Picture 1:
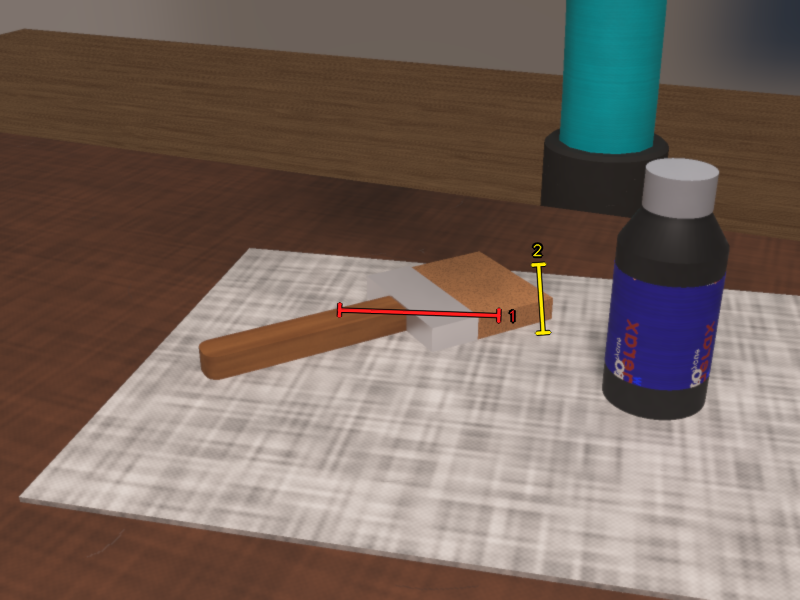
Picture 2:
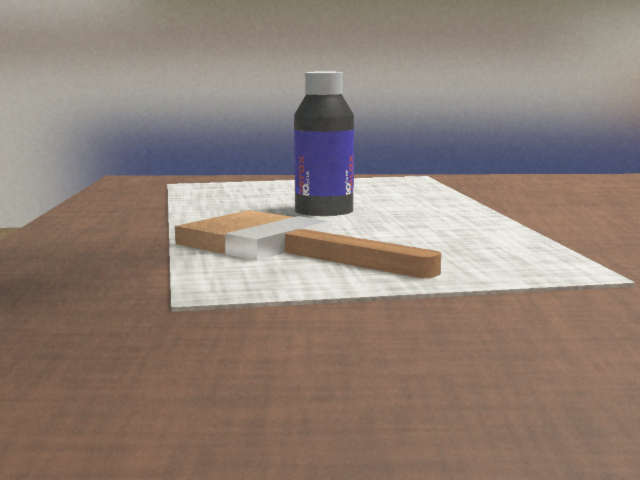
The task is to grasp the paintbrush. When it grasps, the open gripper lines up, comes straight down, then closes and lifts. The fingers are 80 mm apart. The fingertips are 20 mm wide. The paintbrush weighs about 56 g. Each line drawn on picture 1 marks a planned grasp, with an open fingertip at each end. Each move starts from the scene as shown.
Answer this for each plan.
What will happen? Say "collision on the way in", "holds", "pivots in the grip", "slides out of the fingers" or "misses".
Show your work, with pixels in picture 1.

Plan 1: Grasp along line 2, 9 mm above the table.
Open fingertips: (543, 332) and (538, 264)
Way in: clear.
The fingers overlap it by 3 mm from their tips.
They meet a corner or a slope.
That's too steep for friction to hold.
Answer: slides out of the fingers

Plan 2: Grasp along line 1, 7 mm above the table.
Open fingertips: (339, 310) and (498, 315)
Way in: a finger hits the paintbrush at (515, 298).
Answer: collision on the way in
